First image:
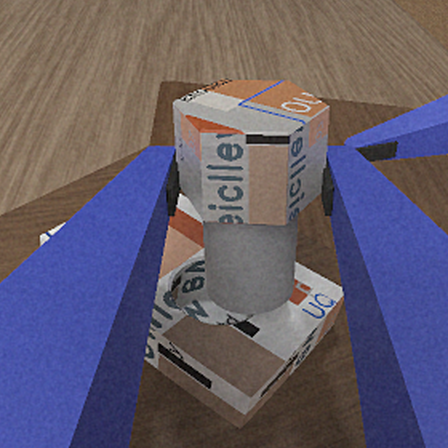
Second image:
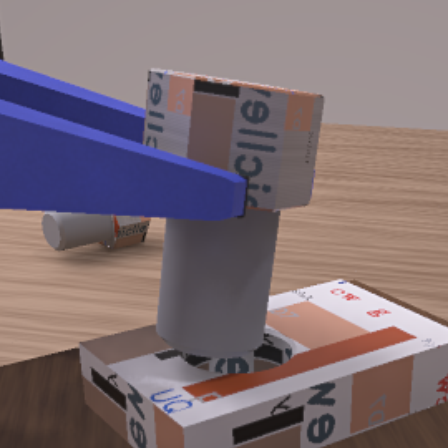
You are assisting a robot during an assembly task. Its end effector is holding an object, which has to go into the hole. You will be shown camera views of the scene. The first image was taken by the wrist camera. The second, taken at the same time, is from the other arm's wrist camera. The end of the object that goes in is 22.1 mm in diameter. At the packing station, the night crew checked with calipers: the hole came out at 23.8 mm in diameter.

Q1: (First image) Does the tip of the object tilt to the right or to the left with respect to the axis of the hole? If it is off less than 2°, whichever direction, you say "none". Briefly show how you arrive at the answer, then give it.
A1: Tip at (249, 290)
50 mm back along its center line: (250, 110)
If it were straight, that would be at (289, 121)
The difference has a component of 41.2 px to the left
At about 4.81 px/mm, that's 41.2 / 4.81 = 8.6 mm
Its top leans asin(8.6 / 50) = 10° that way, so its tip points to the right
So: Right
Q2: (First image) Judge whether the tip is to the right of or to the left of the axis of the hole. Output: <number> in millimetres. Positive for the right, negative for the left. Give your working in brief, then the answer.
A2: Tip at (249, 290), hole at (216, 288)
Gap along the axis ≈ 3.8 mm
Pushed straight in, it lands at (247, 300)
Its miss has a component of 32.3 px to the right
Scale that way ≈ 3.86 px/mm
Offset = 32.3 / 3.86 = 8.4 mm
So: 8.4
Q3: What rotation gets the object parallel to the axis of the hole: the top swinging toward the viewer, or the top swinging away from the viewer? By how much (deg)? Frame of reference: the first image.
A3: 4° toward
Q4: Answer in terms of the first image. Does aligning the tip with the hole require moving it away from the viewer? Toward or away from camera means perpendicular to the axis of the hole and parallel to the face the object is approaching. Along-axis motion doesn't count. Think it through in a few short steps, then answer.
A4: The first image: tip at (249, 290), hole at (216, 288)
The second image: tip at (208, 343), hole at (237, 348)
Let g be the gap along the axis, d the offset away from the first image's camera, and s the offset to the right in the first image
s ≈ 8.4 mm
In the first image it looks 1.0 mm out along the axis: 0.69 g + 0.72 d - 0.03 s = 1.0
In the second image it looks 0.9 mm out along the axis: 0.91 g - 0.2 d - 0.35 s = 0.9
Solving: g = 3.8 mm, d = -1.9 mm
So: Yes
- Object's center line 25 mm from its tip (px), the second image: (222, 224)
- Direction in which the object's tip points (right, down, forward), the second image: [-0.15, 0.93, 0.34]
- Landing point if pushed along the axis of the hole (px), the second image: (209, 360)
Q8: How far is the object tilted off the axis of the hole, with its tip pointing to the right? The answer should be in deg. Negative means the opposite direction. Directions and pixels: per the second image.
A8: -8
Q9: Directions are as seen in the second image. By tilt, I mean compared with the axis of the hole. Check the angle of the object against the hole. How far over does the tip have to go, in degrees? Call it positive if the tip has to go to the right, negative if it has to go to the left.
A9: +8°
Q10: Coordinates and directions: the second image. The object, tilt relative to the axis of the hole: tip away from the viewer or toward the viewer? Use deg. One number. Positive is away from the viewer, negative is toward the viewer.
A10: -7
